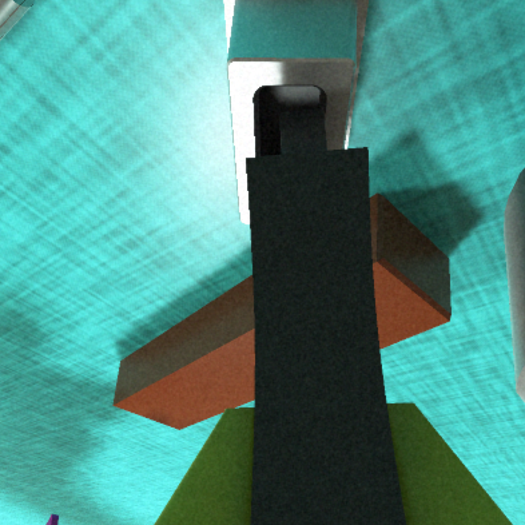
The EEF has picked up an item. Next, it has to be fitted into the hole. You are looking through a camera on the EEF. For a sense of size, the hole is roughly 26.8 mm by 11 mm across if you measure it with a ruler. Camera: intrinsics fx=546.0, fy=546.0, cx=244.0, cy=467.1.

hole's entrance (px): (288,156)
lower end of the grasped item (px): (301,163)
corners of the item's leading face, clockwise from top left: (280,112), (322,108), (318,206), (283,208)
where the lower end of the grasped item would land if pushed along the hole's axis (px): (301,157)
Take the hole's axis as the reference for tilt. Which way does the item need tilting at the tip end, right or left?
Right
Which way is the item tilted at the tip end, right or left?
Left
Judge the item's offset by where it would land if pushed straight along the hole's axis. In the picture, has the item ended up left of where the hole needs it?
No
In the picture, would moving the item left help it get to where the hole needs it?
Yes
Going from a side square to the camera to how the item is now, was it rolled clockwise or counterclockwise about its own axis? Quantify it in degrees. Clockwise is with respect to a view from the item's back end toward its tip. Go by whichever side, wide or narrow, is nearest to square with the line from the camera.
clockwise, 2.8 degrees
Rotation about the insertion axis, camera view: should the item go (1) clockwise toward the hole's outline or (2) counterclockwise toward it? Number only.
1
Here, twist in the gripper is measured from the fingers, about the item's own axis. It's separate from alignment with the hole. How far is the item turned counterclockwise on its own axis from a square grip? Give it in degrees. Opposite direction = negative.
2.4
